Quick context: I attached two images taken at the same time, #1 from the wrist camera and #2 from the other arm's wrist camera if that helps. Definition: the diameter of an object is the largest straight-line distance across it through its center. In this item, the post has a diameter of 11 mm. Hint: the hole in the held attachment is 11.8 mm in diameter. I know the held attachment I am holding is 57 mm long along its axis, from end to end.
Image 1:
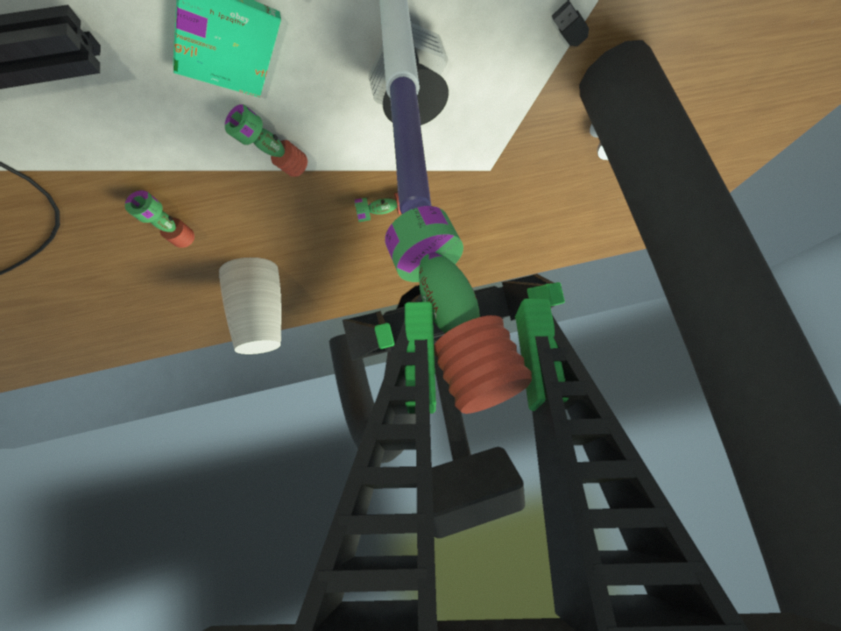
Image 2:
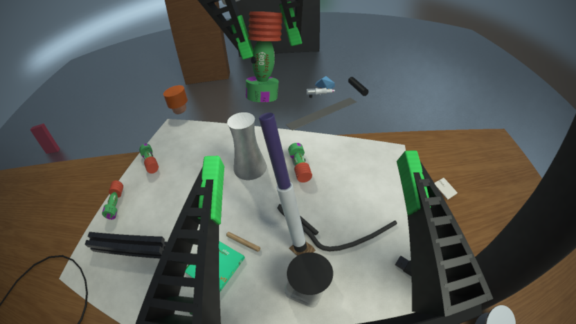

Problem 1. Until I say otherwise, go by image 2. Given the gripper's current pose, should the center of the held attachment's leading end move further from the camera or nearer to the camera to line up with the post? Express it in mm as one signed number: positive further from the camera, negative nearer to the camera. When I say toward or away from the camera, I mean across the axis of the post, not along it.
-4.1

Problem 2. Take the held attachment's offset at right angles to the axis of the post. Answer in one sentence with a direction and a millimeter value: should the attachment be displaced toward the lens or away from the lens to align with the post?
It should be displaced 4.1 mm toward the lens.

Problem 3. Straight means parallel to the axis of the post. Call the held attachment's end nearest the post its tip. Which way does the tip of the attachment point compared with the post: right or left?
Left

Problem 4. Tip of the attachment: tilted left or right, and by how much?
Left by 16°
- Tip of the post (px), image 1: [415, 209]
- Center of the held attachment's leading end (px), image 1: [417, 231]
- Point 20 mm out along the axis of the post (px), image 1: [420, 257]
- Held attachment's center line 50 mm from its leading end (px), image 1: [484, 370]
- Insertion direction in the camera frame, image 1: [-0.09, -0.89, 0.45]
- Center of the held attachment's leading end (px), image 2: [261, 96]
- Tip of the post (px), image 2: [266, 115]
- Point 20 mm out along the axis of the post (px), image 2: [259, 89]
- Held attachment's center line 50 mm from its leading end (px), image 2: [265, 23]
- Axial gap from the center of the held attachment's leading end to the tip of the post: 12.8 mm
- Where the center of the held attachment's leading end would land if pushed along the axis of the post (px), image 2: [265, 113]
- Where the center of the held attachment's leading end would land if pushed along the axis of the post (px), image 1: [413, 200]
